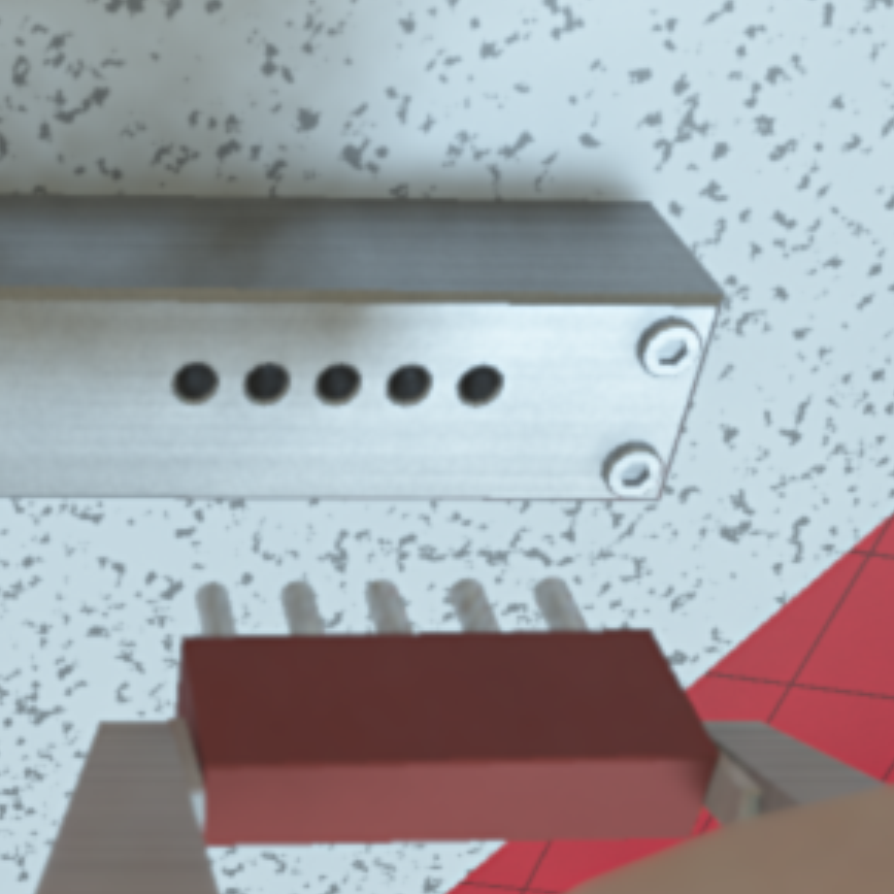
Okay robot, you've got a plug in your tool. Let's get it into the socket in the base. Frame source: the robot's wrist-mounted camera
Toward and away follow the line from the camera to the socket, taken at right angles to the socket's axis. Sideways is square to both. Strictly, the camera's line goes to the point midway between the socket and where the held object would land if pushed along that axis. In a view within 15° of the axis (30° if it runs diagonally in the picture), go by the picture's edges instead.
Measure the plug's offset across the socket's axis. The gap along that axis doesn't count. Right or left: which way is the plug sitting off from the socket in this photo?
left
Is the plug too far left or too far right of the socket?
left
